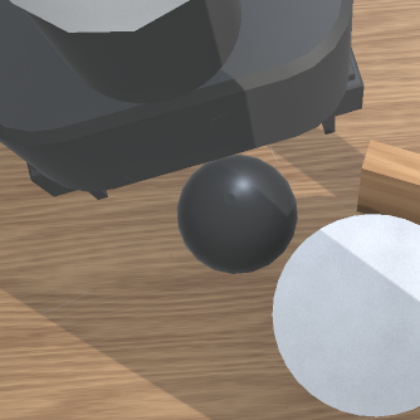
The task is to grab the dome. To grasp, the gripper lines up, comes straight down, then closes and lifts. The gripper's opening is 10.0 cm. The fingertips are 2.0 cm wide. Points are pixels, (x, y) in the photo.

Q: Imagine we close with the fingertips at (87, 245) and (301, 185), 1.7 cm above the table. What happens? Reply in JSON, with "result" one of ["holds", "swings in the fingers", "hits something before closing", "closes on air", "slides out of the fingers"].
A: {"result": "slides out of the fingers"}
